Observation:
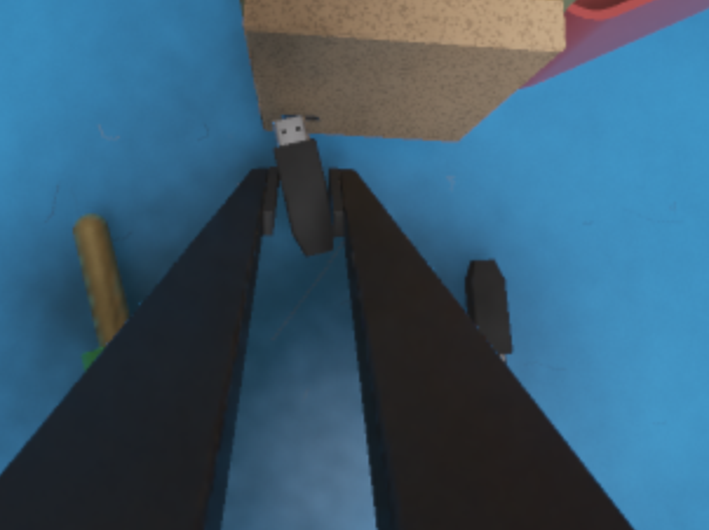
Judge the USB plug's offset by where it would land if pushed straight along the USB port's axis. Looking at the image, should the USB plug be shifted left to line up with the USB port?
No

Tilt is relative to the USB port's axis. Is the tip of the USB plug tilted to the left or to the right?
The tip is tilted to the left.

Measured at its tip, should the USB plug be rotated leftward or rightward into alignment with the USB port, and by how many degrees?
Rightward, 16°

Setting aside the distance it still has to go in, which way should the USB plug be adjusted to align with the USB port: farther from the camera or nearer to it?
Farther

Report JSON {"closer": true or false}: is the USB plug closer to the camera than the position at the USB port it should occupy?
{"closer": true}

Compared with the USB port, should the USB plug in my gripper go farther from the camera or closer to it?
It should go farther from the camera.
